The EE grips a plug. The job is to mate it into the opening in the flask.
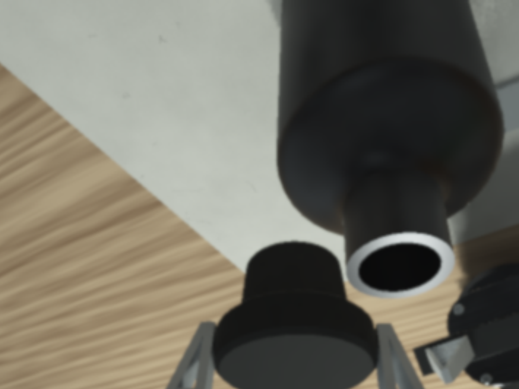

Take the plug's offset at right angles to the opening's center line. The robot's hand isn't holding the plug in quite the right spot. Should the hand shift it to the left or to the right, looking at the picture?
It should shift it to the right.

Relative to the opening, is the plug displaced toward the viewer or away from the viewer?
Toward the viewer

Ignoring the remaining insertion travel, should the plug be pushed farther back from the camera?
Yes.

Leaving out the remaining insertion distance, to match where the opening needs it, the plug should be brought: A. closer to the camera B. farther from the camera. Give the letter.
B

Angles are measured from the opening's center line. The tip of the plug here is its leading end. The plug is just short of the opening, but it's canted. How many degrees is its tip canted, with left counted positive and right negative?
+2°
